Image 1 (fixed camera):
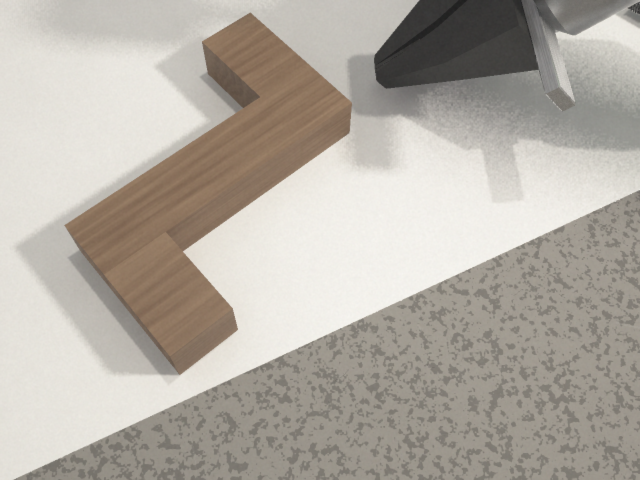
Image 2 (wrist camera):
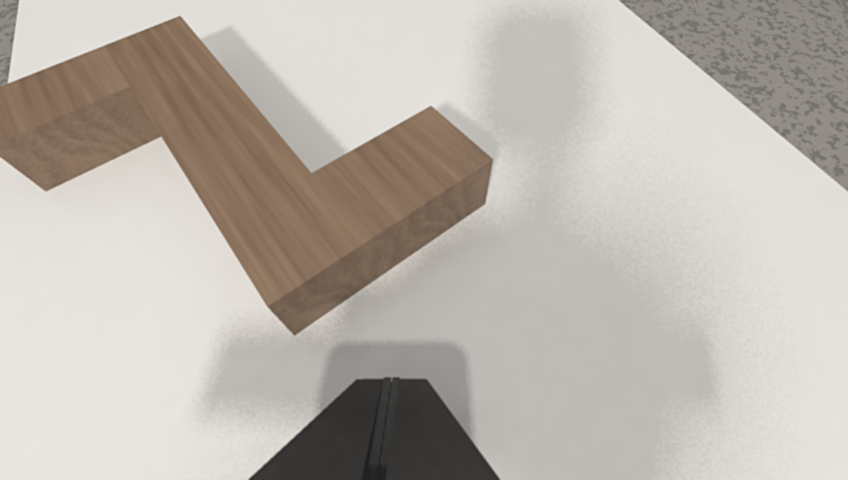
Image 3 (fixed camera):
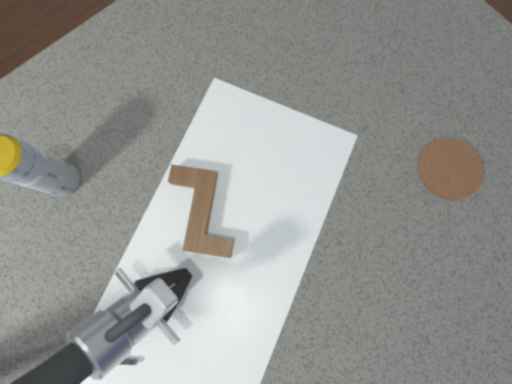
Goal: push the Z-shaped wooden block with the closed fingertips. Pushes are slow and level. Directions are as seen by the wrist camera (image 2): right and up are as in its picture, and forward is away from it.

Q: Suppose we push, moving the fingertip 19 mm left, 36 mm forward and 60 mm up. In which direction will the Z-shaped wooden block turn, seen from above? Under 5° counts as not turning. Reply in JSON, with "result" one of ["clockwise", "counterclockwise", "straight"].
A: {"result": "counterclockwise"}
